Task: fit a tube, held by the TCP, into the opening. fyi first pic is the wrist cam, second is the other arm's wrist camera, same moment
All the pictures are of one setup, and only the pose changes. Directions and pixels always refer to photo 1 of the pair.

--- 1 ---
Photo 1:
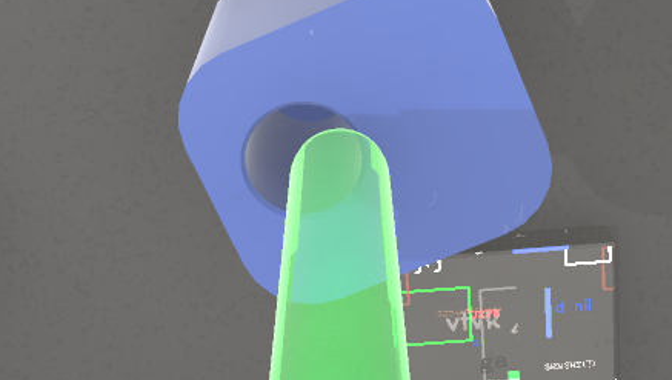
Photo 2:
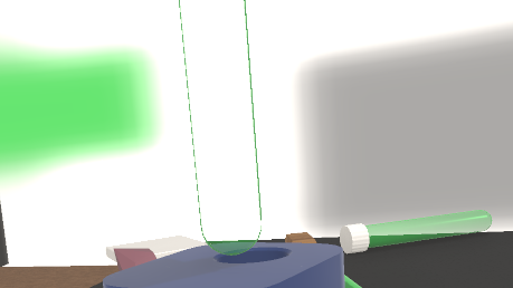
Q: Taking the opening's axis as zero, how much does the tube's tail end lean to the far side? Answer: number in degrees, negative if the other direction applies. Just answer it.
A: 0.0
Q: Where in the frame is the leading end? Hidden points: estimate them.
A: x=339, y=161
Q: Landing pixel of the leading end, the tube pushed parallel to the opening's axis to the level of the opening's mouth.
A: x=339, y=158
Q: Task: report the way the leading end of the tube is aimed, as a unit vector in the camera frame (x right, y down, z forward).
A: [0.00, -0.34, 0.94]

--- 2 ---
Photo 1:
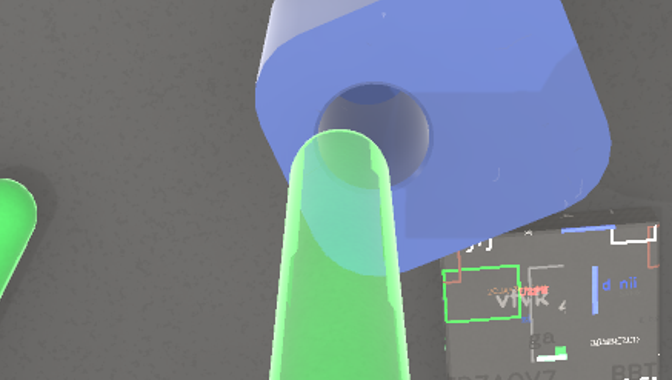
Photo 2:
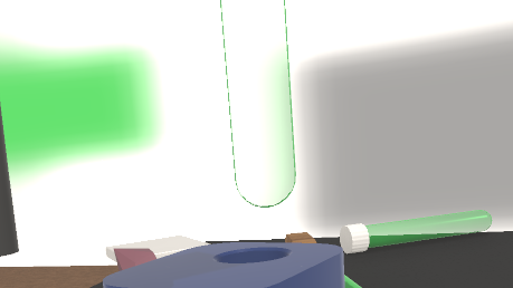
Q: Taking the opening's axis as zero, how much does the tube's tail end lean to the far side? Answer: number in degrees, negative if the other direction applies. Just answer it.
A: 0.0
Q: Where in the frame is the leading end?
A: x=339, y=161
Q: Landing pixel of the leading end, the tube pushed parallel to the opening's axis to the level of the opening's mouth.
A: x=339, y=137
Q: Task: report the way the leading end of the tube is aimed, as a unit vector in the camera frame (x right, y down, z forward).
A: [0.00, -0.33, 0.94]

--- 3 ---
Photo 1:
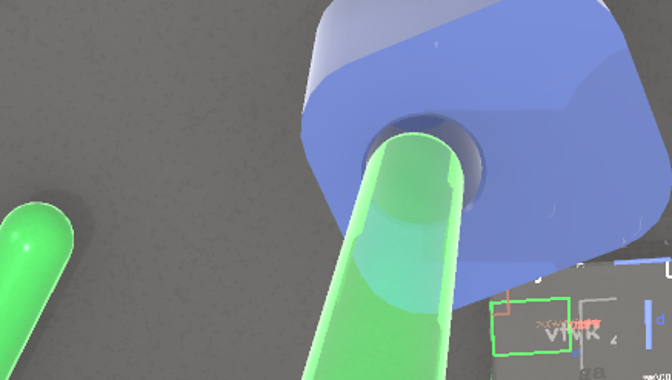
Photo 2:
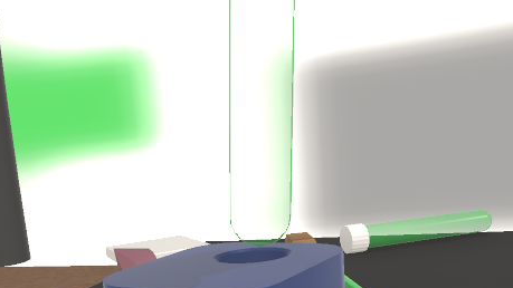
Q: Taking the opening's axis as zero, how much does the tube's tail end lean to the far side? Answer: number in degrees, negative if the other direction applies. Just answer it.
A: -0.8
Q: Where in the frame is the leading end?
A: x=417, y=165
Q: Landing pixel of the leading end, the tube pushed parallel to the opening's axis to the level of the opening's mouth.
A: x=416, y=159
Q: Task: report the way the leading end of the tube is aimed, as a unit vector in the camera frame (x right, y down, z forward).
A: [0.13, -0.33, 0.94]
